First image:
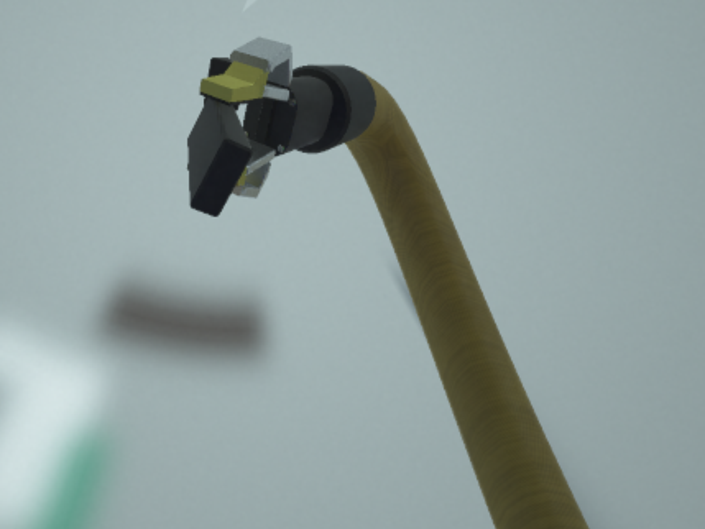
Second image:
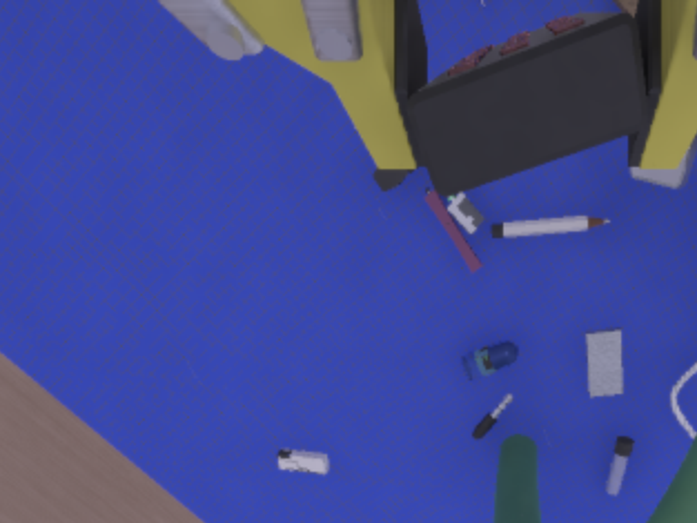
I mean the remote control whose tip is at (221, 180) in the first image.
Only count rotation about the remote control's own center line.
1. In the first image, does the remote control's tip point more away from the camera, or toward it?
Toward
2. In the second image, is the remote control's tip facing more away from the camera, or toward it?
Away
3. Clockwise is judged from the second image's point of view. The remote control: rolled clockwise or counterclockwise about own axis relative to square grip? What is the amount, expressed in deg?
16° counterclockwise
